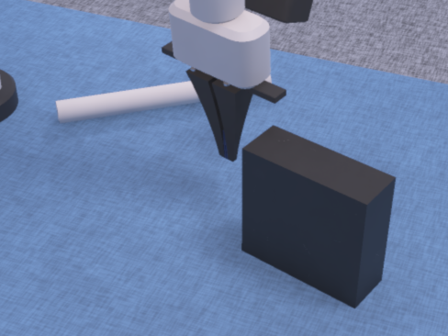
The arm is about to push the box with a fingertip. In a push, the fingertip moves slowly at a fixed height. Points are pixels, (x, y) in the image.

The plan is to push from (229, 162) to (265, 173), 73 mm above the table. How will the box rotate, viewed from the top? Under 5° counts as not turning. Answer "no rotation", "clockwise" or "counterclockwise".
no rotation
